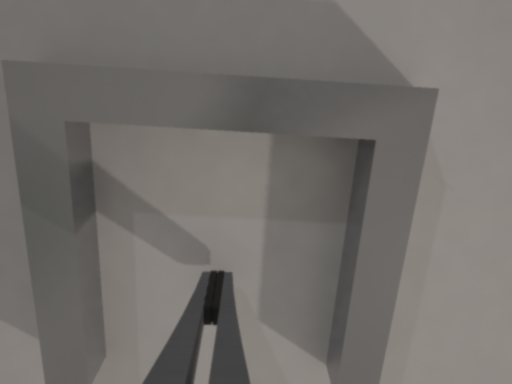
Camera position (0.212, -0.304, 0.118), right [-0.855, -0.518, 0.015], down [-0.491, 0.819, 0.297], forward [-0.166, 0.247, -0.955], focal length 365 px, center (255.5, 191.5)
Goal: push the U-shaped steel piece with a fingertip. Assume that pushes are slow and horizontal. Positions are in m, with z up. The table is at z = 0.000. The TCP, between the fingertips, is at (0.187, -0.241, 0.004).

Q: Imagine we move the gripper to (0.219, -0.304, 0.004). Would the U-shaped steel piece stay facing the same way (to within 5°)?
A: Yes

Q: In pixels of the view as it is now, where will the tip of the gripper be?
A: (229, 66)
